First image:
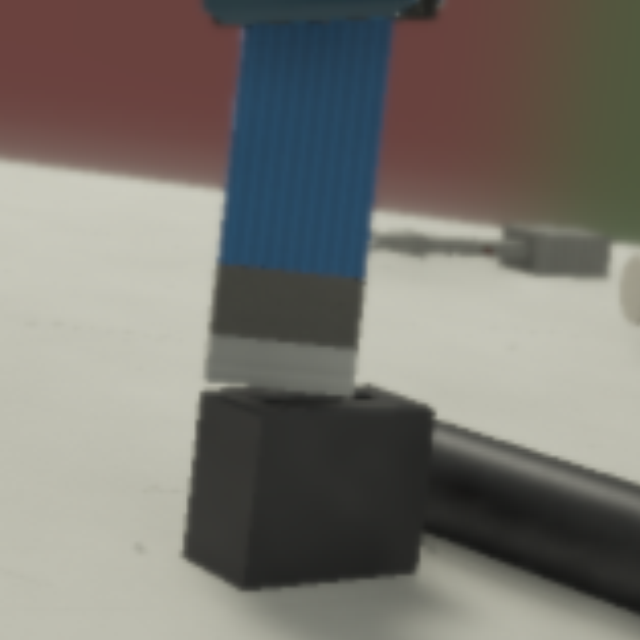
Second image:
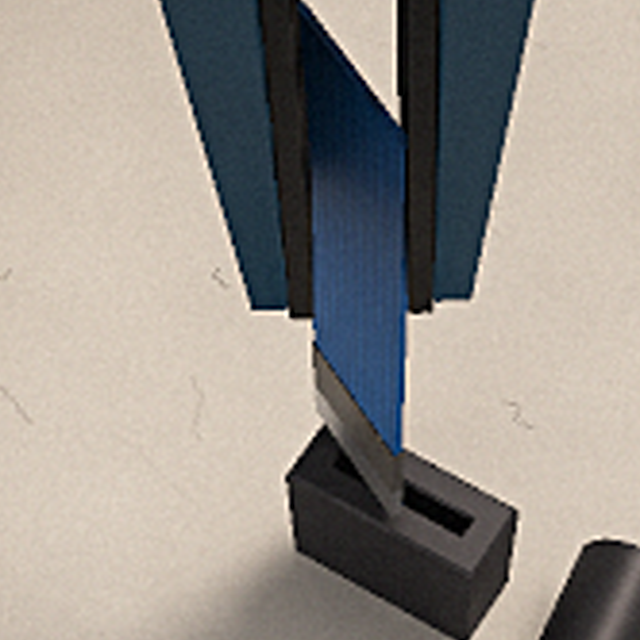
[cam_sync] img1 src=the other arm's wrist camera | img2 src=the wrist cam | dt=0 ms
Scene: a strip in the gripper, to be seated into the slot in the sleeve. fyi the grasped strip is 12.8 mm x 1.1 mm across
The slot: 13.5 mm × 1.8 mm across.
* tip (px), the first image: (277, 388)
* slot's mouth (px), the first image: (319, 397)
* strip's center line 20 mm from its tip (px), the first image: (304, 153)
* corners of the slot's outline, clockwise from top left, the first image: (251, 396), (369, 392), (384, 397), (266, 402)
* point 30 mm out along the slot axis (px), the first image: (357, 50)
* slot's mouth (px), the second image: (401, 490)
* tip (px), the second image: (358, 460)
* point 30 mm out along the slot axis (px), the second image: (403, 271)
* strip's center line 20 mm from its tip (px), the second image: (356, 320)
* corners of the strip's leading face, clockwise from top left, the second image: (315, 410), (325, 404), (401, 511), (391, 517)
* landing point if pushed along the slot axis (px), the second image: (358, 465)
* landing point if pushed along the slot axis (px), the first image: (276, 398)
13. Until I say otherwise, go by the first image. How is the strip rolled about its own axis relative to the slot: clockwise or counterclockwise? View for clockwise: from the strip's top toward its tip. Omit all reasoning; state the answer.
clockwise
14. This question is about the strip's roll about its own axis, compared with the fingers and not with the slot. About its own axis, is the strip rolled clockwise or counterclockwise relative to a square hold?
counterclockwise
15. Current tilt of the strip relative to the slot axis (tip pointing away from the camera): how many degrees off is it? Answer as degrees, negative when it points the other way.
-1
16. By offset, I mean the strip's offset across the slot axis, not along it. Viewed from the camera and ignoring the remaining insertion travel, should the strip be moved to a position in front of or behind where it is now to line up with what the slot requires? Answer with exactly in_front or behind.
behind
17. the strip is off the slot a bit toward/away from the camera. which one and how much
toward, 3.1 mm
